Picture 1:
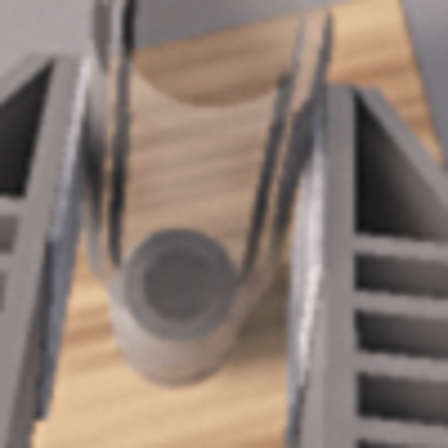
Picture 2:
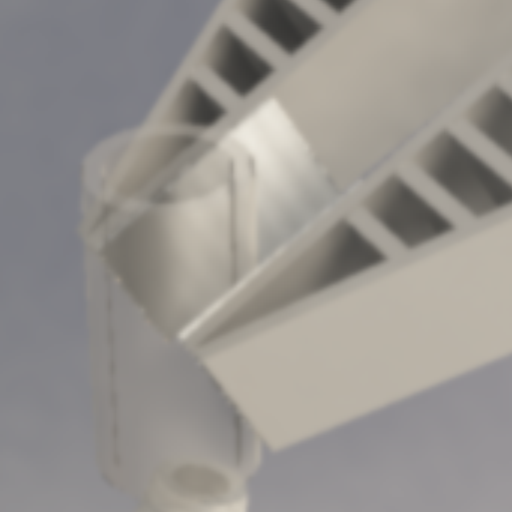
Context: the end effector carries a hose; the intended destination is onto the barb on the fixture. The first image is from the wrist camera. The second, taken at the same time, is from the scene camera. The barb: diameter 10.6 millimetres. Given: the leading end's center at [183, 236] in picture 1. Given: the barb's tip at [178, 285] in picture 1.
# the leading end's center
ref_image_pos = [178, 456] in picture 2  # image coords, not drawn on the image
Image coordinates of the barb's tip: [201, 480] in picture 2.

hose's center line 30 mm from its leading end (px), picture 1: [213, 26]
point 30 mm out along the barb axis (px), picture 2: [282, 183]
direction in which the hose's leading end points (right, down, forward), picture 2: [0.10, 0.83, 0.54]
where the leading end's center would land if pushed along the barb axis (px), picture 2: [171, 483]
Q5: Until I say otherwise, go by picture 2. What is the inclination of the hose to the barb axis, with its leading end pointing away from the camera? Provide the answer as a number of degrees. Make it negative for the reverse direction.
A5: 9
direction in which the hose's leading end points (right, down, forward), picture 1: [-0.04, 0.45, 0.89]
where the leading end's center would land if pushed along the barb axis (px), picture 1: [182, 241]
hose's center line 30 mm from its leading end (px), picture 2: [167, 168]
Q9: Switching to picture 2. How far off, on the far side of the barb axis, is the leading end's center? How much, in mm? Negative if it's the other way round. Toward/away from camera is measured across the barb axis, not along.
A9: -2.0
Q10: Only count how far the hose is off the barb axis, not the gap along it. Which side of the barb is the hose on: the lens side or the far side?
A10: the lens side
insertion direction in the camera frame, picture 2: [-0.16, 0.87, 0.46]
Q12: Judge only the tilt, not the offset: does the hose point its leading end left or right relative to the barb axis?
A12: right
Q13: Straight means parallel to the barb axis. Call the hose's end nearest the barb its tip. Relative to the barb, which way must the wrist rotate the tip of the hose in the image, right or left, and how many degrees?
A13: Left, 13 degrees
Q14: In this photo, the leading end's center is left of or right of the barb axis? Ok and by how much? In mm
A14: left, 2.5 mm
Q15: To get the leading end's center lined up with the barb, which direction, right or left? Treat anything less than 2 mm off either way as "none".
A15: right
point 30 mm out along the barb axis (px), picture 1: [184, 221]
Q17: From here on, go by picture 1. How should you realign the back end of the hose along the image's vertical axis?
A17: Tilt it down
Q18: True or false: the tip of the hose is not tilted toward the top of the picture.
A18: True
